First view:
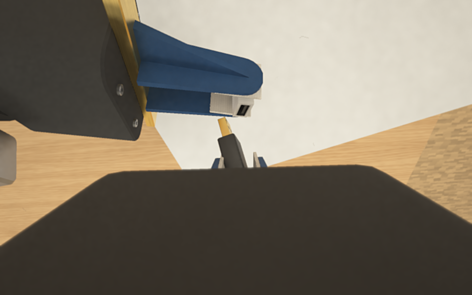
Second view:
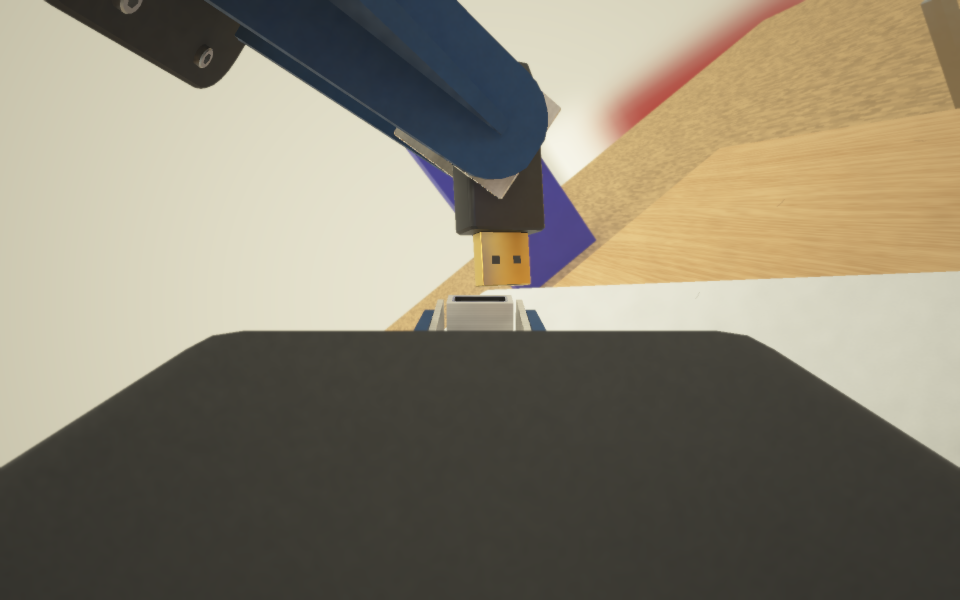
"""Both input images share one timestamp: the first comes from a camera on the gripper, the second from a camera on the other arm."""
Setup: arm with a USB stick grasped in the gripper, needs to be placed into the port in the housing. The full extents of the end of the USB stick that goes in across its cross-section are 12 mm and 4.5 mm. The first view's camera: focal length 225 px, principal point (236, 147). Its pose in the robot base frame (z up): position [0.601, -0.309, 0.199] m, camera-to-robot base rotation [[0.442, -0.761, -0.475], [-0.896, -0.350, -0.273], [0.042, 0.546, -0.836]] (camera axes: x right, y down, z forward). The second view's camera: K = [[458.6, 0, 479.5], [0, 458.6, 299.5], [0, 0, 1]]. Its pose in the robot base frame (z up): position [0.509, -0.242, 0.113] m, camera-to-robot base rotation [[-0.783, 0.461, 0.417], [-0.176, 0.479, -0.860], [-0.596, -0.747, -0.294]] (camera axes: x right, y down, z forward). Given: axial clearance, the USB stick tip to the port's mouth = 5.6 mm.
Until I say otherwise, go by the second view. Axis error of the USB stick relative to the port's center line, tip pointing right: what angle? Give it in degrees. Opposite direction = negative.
3
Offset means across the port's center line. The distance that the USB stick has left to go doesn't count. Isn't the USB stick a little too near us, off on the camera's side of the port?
Yes
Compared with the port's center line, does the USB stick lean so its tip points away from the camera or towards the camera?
towards
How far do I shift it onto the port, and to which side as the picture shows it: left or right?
6 mm to the left
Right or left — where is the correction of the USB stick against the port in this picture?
Left
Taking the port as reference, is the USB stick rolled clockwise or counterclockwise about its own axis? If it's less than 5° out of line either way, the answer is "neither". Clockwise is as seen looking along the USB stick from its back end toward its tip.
counterclockwise
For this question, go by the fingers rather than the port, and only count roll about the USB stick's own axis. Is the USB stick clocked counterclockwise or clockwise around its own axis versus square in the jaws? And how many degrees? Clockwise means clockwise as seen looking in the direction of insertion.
counterclockwise, 11°
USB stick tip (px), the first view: (223, 121)
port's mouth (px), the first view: (242, 110)
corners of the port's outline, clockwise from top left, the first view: (241, 104), (250, 105), (244, 115), (236, 115)
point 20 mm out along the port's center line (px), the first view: (243, 143)
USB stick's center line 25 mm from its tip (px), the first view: (235, 162)
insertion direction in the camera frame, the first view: [-0.02, -0.94, 0.34]
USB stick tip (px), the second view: (503, 285)
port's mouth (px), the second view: (480, 298)
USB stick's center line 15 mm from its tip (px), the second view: (499, 219)
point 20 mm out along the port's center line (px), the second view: (480, 218)
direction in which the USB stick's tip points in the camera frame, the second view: [0.05, 1.00, 0.00]
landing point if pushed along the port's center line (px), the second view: (502, 309)
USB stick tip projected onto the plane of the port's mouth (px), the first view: (223, 113)
